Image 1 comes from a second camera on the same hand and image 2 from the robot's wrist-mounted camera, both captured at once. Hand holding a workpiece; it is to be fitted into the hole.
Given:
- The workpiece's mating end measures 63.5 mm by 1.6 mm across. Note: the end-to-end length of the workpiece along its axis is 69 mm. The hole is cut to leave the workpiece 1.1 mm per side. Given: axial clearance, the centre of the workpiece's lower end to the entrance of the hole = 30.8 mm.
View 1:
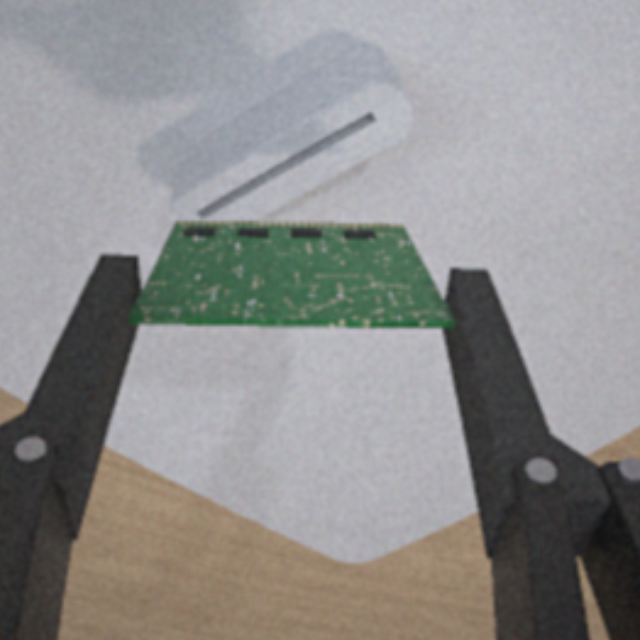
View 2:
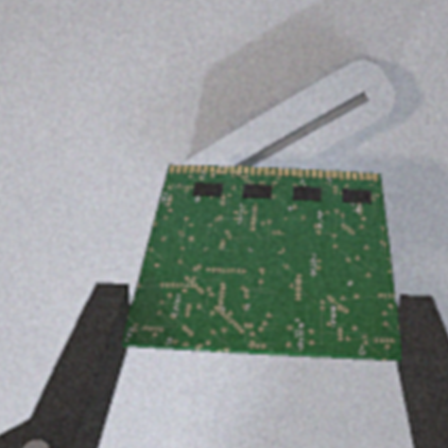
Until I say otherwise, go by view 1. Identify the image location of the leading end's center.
(289, 224)
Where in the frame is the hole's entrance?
(283, 167)
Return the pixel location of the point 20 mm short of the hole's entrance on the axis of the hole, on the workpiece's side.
(286, 205)
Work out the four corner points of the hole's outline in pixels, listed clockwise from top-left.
(195, 212), (371, 111), (377, 120), (202, 220)
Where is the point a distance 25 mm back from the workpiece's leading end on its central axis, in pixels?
(290, 252)
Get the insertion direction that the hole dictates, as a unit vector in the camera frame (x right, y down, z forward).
[-0.04, -0.69, 0.73]
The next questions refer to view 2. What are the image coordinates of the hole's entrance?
(283, 142)
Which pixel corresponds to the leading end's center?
(274, 169)
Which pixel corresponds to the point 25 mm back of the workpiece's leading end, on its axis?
(270, 223)
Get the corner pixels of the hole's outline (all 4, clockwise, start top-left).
(201, 184), (364, 91), (369, 100), (207, 193)
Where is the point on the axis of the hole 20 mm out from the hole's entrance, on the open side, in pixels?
(278, 156)
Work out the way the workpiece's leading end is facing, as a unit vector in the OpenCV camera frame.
[0.08, -0.76, 0.64]
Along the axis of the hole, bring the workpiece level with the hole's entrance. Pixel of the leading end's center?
(282, 146)
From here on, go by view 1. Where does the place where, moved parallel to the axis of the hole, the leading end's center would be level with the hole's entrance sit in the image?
(283, 163)
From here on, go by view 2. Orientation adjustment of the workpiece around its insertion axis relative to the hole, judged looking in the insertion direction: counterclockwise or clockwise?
counterclockwise
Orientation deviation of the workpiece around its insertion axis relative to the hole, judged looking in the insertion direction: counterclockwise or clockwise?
clockwise
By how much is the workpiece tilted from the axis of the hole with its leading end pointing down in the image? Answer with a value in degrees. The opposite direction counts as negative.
-22
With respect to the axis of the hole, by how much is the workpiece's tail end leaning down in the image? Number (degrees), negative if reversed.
22
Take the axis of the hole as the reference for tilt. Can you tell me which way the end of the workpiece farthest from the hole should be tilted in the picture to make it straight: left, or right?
Left
